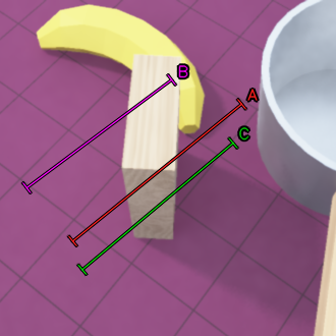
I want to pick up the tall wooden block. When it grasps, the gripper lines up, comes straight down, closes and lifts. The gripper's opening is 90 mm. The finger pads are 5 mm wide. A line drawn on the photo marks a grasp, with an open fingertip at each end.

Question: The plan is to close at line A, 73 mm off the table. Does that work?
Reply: No
